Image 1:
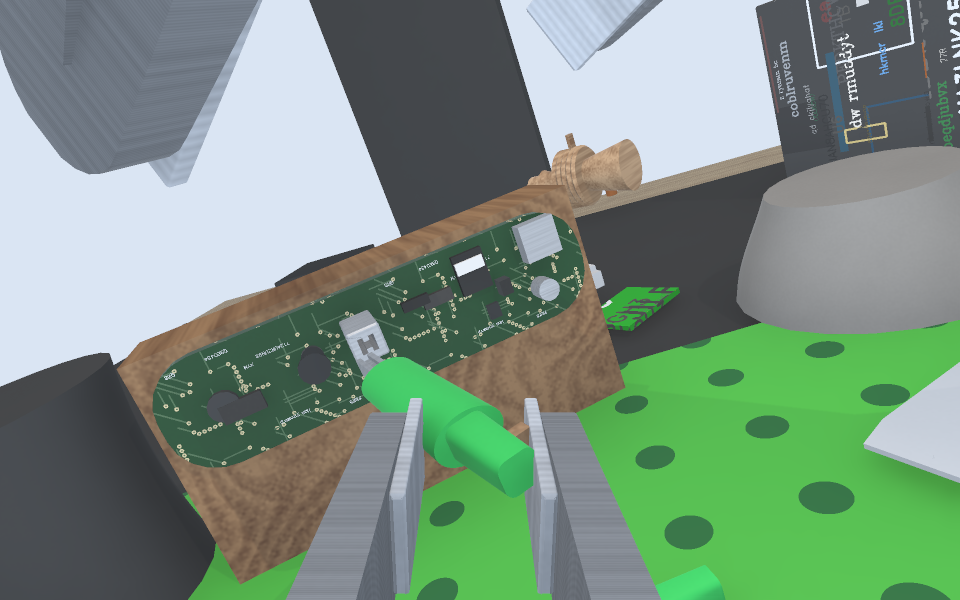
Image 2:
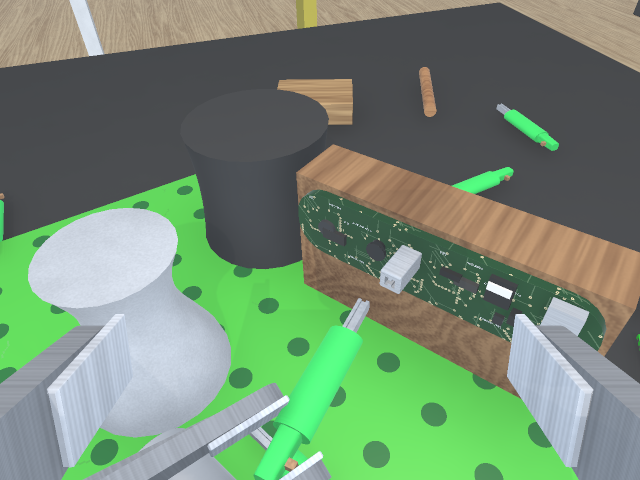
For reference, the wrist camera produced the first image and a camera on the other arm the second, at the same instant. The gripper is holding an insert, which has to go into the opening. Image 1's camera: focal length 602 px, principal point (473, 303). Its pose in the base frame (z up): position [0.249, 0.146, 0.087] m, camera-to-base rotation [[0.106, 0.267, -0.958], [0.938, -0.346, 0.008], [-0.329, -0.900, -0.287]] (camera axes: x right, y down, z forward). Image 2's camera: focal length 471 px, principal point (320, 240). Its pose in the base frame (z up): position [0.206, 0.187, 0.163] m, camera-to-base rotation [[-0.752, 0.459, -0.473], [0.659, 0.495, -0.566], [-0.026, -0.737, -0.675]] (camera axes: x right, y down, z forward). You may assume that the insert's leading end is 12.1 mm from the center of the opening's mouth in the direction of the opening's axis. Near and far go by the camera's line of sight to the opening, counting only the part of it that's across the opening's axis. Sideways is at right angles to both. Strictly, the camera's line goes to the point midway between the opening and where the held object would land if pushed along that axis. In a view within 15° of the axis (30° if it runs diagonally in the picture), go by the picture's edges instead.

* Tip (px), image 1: (367, 363)
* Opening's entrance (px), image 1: (368, 344)
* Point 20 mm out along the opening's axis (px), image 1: (384, 370)
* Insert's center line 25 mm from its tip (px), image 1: (412, 395)
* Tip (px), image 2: (364, 303)
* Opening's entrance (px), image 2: (389, 282)
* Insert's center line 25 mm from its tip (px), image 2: (328, 366)
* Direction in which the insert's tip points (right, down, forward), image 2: [0.45, -0.61, 0.65]
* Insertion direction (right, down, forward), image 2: [0.59, -0.56, 0.59]
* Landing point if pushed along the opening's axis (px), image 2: (383, 279)
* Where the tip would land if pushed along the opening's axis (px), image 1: (358, 348)

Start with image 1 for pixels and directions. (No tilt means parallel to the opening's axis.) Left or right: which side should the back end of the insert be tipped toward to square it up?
Left

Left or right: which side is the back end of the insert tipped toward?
Right

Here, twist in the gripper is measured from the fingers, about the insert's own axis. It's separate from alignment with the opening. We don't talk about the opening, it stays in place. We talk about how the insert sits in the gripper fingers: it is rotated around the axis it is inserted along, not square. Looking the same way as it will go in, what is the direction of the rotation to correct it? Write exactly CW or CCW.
CW

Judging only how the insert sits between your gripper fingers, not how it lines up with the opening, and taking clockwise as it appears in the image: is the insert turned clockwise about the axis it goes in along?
No

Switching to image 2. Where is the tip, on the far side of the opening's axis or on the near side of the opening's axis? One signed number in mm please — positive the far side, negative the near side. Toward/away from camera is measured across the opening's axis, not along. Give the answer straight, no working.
+1

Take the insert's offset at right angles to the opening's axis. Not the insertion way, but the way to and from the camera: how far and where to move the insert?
1 mm closer to the camera

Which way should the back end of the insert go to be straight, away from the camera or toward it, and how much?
Away from the camera, 3 degrees.
